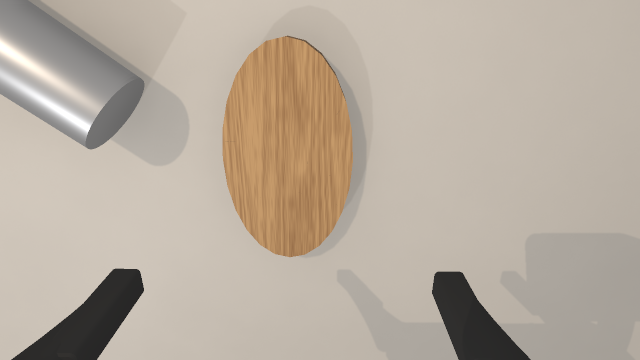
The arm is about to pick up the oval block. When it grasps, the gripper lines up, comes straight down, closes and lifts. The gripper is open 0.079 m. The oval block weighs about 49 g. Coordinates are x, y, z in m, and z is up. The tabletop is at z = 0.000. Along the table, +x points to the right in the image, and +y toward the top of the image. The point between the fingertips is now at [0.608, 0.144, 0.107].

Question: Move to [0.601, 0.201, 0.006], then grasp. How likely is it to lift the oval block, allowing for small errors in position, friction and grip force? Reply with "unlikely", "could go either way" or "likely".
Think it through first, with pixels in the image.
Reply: Open fingertips: [203, 43] and [372, 44]
Their height above the table: 0.006 m
Way in: clear.
The fingers overlap it by 0.008 m from their tips.
They only catch its edge, so the first finger pushes it aside.
Answer: unlikely
